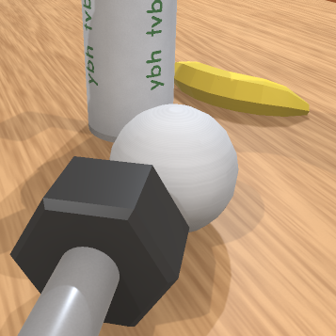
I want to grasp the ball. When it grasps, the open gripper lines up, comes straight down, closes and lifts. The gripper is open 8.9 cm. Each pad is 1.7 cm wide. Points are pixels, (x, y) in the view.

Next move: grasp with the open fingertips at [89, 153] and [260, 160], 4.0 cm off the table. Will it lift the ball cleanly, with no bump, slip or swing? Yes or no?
Yes
